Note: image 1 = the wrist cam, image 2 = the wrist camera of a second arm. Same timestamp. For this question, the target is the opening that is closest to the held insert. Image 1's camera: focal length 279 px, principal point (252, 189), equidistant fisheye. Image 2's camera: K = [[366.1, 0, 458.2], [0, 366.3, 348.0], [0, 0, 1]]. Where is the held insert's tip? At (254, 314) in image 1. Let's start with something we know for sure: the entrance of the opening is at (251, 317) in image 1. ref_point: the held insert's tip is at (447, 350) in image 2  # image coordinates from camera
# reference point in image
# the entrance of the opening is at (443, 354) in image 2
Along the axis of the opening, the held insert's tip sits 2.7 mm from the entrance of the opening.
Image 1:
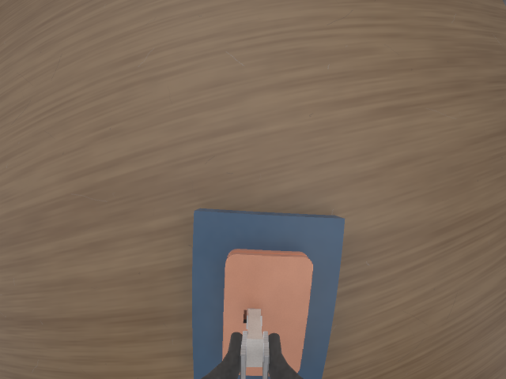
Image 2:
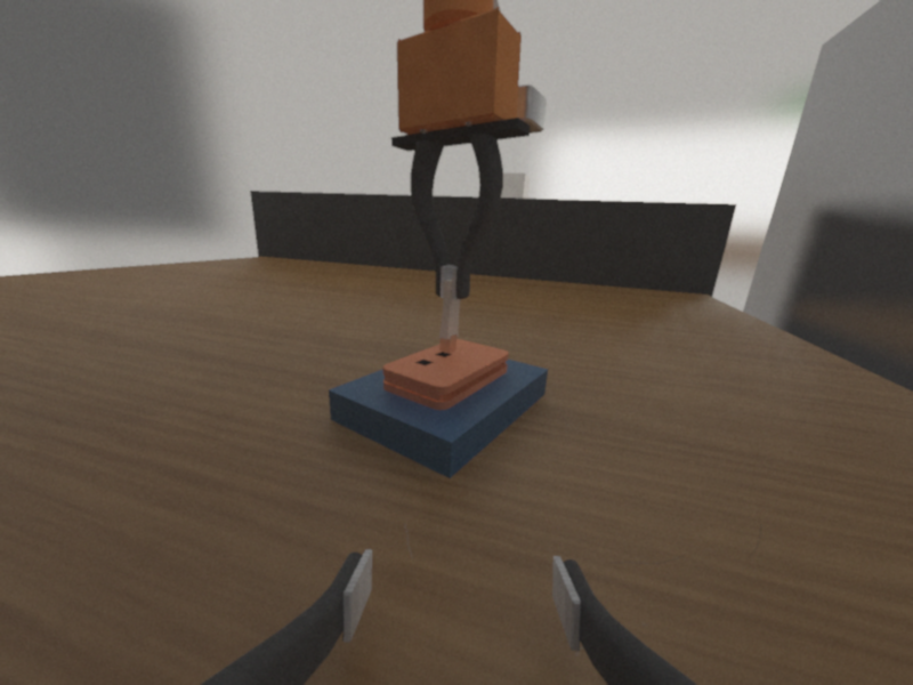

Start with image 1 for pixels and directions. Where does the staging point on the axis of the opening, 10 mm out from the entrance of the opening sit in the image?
(251, 324)
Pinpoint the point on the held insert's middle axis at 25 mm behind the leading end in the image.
(254, 330)
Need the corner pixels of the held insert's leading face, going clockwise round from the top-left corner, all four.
(247, 308), (261, 308), (260, 321), (247, 320)
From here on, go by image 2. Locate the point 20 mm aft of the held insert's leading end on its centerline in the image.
(449, 324)
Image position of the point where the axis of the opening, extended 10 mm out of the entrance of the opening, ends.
(443, 341)
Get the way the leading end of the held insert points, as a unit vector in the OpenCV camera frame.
[-0.09, 0.97, 0.23]
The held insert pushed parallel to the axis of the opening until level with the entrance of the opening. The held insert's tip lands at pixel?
(447, 353)
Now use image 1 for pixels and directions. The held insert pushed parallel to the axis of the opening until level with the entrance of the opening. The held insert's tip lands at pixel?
(254, 313)
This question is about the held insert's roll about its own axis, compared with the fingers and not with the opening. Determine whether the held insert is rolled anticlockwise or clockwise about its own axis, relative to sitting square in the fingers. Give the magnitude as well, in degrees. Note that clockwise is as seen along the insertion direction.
0°
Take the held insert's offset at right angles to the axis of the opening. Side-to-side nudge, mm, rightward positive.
-1.8 mm
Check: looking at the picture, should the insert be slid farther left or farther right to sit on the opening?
Farther left
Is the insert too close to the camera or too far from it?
Too close
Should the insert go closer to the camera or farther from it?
Farther
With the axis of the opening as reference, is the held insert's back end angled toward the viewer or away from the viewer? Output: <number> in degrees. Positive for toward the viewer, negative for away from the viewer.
+6
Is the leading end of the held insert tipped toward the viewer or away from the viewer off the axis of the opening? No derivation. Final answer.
away
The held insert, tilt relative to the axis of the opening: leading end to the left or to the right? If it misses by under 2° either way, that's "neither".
neither
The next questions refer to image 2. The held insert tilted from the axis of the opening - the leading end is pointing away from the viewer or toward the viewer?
toward
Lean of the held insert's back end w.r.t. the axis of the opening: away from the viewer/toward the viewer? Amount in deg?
away, 5°
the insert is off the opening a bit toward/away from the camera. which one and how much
away, 1.6 mm
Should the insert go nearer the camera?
Yes
